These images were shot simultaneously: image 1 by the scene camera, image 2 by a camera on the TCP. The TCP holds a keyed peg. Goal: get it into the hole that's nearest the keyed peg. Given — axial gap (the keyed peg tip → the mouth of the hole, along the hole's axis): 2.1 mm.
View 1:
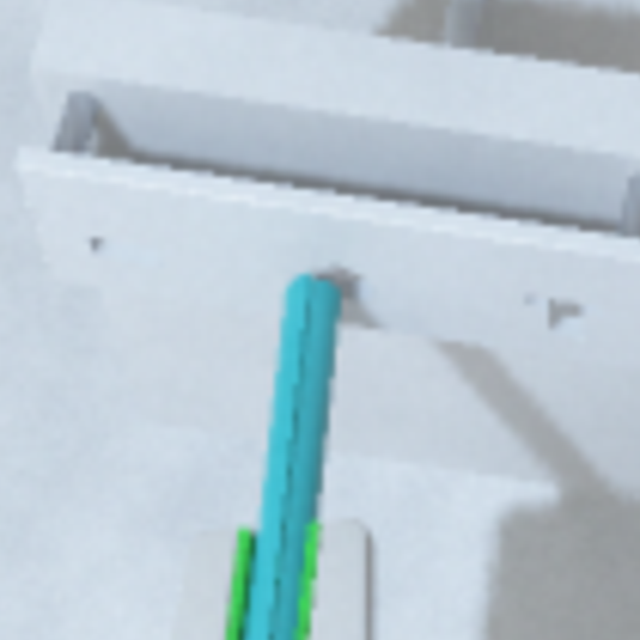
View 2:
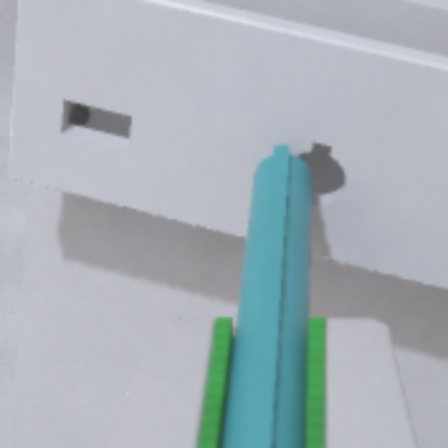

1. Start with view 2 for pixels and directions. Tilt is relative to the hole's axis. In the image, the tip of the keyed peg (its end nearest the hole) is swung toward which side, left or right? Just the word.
left
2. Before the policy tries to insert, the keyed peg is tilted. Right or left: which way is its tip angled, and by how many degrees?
Left, 7 degrees
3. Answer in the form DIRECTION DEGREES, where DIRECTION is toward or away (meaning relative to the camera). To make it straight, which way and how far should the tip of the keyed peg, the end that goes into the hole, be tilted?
toward 5
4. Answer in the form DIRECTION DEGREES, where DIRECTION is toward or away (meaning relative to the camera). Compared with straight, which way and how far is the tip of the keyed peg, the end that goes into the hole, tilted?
away 5
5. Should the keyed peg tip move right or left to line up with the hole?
right
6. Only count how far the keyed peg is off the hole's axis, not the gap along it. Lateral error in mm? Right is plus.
-4.3 mm
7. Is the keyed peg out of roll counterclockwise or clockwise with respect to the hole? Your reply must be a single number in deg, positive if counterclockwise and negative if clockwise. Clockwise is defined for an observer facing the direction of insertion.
12
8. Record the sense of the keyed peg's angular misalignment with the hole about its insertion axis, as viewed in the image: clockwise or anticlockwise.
anticlockwise
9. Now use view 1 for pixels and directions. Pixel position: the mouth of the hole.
(345, 285)
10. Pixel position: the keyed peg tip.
(313, 293)
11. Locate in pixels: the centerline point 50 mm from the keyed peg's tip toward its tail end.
(281, 588)
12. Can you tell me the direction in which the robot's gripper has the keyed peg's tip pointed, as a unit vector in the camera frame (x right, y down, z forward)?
[0.03, -0.84, 0.54]
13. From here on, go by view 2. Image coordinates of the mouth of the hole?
(314, 179)
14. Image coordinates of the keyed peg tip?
(282, 179)
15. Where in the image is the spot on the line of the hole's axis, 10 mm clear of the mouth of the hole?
(303, 213)
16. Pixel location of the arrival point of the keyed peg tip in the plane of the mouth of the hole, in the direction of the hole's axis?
(285, 172)
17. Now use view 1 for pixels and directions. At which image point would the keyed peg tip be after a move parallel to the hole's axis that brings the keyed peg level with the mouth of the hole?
(316, 281)
